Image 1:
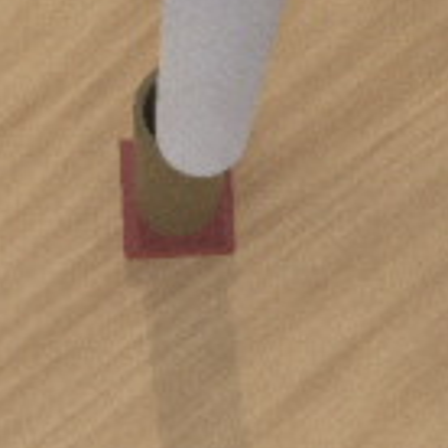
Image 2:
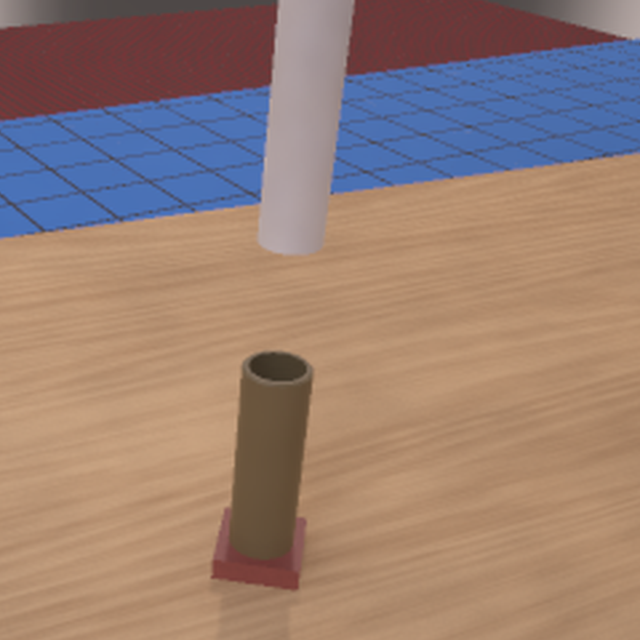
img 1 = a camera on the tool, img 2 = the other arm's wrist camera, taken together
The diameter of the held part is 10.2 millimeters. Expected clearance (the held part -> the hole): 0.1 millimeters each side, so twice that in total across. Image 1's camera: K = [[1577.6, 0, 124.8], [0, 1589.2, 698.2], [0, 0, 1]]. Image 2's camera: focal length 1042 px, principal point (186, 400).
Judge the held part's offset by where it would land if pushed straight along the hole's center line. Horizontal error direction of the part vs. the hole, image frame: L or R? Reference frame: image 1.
R
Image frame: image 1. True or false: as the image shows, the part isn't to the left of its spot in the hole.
True
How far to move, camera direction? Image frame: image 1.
10.7 mm away from the camera.
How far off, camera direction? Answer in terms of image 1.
10.7 mm too close to the camera.
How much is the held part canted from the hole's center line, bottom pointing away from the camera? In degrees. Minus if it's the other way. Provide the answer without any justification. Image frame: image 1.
0
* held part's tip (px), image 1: (202, 128)
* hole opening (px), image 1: (184, 110)
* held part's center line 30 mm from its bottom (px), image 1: (218, 25)
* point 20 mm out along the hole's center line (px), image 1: (189, 53)
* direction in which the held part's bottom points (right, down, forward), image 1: [0.00, -0.05, 1.00]
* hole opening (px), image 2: (277, 366)
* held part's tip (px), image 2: (290, 241)
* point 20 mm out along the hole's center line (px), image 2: (287, 263)
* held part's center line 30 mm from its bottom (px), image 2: (311, 41)
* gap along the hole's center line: 28.4 mm
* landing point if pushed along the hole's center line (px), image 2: (275, 398)
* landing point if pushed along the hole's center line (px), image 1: (193, 198)
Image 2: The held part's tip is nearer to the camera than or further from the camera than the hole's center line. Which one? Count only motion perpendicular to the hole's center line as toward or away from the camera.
nearer
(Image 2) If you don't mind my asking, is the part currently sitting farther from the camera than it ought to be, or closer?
closer
